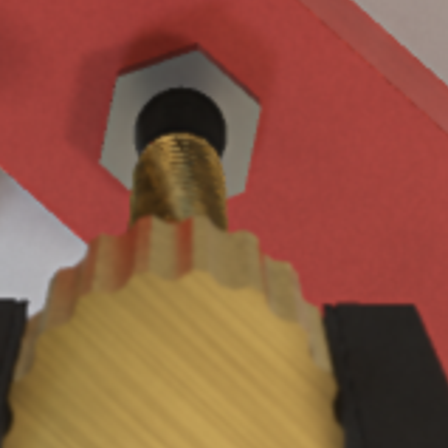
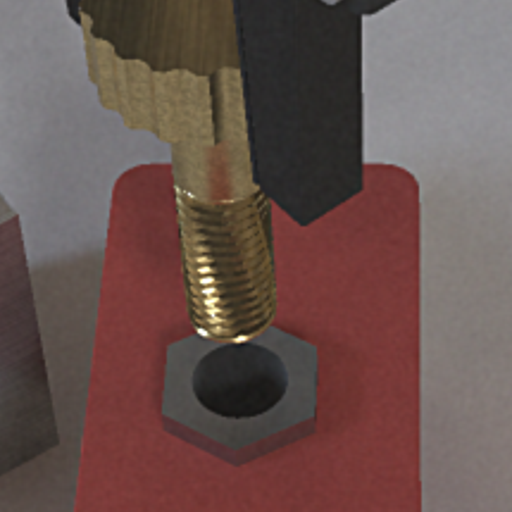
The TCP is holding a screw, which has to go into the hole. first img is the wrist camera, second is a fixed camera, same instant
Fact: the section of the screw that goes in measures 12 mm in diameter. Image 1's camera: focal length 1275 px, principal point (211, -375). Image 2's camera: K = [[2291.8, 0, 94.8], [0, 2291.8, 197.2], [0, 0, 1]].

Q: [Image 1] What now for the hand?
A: It's lined up and straight, so slide it straight in.
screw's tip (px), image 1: (179, 178)
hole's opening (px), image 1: (180, 134)
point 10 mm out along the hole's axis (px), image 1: (180, 162)
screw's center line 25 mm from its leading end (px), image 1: (177, 269)
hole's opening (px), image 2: (239, 380)
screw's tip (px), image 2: (232, 310)
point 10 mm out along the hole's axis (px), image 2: (236, 332)
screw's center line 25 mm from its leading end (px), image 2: (221, 179)
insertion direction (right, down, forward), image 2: [0.10, 0.68, 0.73]
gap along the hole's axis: 0.0146 m
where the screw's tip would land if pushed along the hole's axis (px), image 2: (238, 380)
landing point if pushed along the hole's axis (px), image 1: (179, 136)
